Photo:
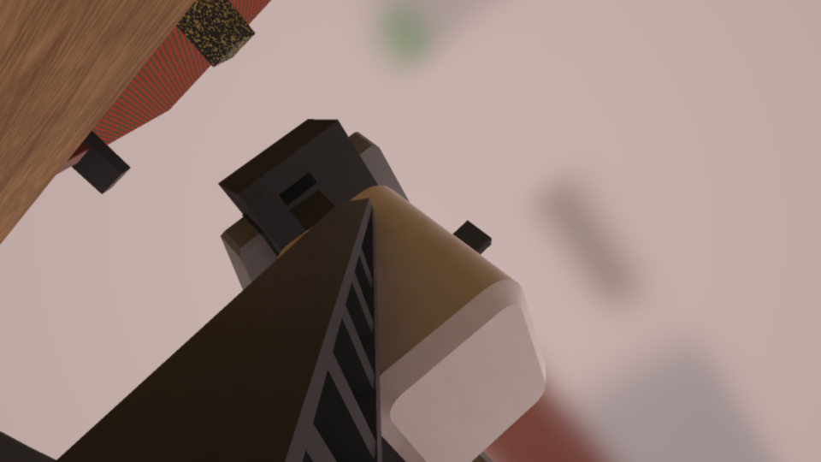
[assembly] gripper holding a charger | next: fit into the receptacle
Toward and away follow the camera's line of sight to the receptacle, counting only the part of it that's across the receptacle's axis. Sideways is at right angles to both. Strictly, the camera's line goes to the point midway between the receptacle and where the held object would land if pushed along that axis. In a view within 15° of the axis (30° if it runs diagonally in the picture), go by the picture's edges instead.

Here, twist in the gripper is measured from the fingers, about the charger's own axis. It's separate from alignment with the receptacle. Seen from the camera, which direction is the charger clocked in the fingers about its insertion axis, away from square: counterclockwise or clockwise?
counterclockwise
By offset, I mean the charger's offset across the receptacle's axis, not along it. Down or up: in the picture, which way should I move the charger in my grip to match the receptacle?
up
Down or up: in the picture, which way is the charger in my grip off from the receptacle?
down
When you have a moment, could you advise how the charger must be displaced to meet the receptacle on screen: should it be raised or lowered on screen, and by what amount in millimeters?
Raised, 2 mm
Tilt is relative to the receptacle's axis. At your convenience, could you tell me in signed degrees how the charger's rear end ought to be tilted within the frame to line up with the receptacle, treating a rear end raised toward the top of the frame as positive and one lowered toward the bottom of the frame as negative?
+12°
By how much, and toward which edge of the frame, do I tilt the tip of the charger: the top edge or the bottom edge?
12° toward the bottom edge
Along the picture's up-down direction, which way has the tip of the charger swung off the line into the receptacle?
Upward
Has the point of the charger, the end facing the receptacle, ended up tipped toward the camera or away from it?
Toward the camera
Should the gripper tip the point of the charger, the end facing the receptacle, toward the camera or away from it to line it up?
Away from it
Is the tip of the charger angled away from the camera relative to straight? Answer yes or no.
no
